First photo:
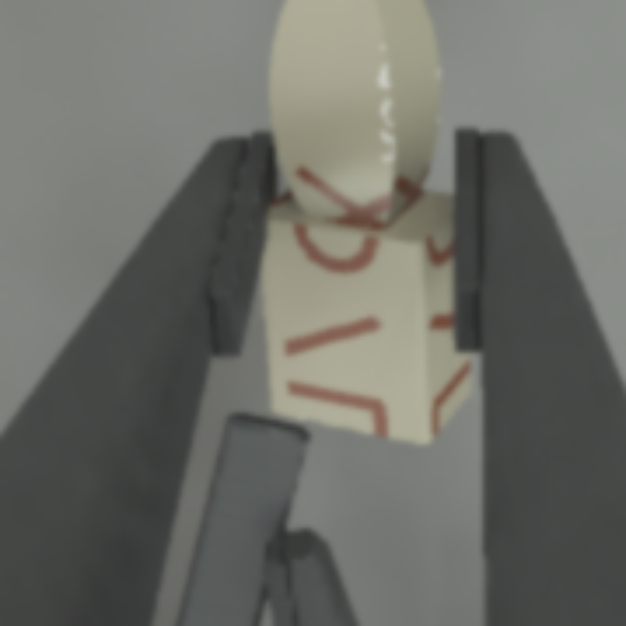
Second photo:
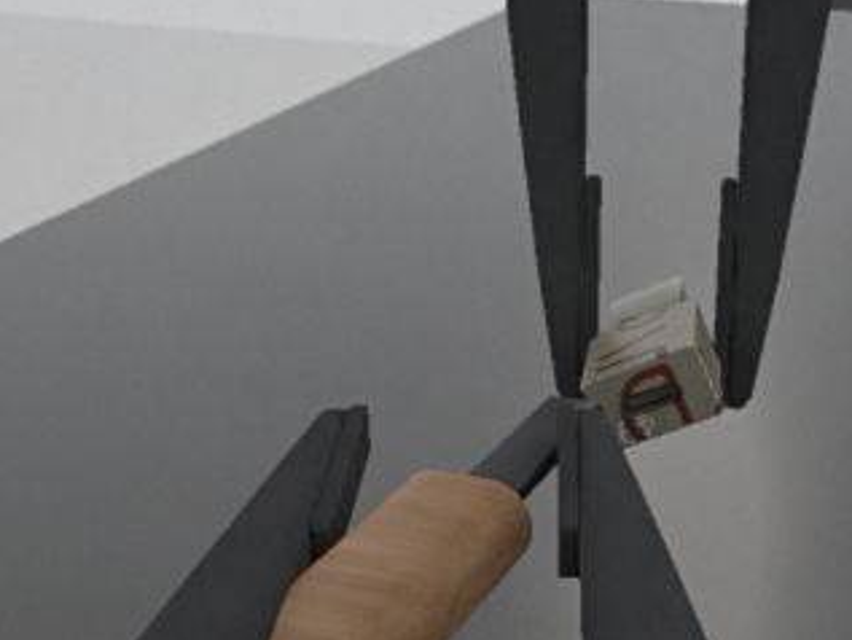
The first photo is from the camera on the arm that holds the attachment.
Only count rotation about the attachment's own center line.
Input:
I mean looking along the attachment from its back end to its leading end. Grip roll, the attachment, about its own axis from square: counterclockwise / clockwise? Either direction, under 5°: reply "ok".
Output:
Clockwise
